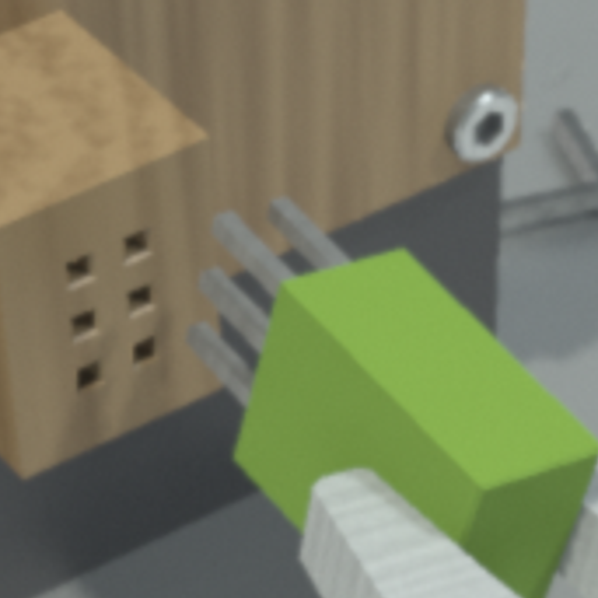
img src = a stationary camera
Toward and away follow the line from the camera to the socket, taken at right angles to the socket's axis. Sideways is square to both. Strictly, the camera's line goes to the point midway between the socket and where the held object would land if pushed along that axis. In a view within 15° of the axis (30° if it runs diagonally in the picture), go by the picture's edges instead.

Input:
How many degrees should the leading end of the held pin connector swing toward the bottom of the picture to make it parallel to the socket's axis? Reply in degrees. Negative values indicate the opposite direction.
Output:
3

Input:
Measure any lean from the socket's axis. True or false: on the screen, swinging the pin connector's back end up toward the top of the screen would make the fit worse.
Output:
False

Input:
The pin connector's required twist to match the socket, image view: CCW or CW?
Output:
CCW

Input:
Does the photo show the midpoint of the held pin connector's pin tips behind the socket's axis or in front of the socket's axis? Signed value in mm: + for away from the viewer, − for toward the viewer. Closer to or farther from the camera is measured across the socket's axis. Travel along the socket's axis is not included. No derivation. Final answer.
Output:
0

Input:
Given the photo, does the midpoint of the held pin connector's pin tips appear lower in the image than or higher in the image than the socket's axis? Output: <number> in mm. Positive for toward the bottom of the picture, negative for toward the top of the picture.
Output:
-9

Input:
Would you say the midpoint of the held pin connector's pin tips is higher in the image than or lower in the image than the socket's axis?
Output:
Higher

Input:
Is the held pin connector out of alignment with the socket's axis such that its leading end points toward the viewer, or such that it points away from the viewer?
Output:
Toward

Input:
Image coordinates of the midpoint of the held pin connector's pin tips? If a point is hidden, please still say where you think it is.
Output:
(235, 270)

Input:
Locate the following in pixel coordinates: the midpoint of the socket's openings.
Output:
(113, 312)

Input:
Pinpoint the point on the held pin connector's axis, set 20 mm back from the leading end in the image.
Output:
(390, 430)

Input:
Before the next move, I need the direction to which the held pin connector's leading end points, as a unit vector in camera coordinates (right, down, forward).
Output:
[-0.53, -0.69, 0.50]

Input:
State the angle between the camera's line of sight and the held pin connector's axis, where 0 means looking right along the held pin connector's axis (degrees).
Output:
53

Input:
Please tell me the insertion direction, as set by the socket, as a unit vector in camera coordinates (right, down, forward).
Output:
[-0.52, -0.62, 0.59]

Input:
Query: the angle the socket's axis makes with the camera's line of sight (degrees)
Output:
46

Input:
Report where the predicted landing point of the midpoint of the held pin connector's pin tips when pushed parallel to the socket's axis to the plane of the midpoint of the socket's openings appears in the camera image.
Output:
(189, 228)

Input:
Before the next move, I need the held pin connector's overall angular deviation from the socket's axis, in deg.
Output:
7
